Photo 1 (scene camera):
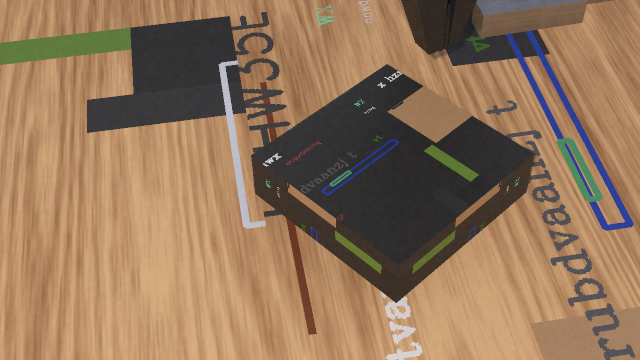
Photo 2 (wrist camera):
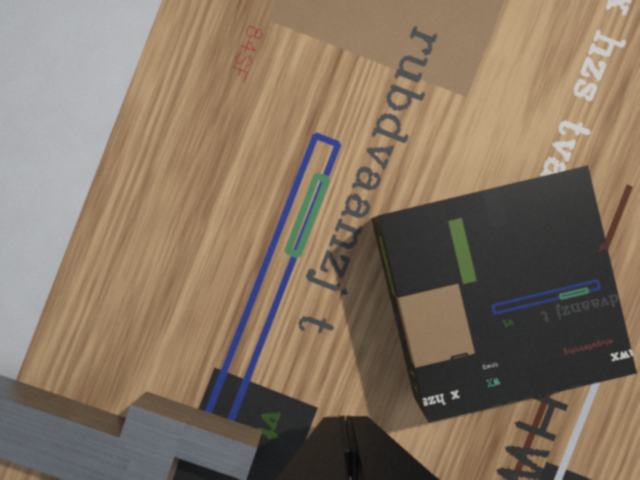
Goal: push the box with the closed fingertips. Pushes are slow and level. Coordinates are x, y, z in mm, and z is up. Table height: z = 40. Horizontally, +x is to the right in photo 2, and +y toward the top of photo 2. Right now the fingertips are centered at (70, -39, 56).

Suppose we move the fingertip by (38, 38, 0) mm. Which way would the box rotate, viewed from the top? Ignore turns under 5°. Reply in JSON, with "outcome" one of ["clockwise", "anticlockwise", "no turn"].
{"outcome": "no turn"}
